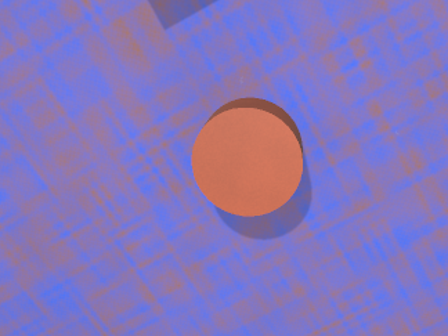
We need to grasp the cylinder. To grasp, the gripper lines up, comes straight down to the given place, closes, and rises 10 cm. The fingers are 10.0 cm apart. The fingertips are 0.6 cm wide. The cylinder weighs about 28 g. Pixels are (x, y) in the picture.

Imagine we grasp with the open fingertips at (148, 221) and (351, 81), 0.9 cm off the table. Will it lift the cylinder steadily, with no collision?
Yes.
